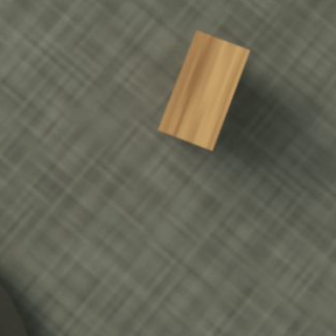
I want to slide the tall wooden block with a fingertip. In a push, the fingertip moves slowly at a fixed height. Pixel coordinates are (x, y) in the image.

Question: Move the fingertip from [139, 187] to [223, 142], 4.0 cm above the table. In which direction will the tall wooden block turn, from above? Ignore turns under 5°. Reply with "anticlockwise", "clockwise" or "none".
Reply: anticlockwise
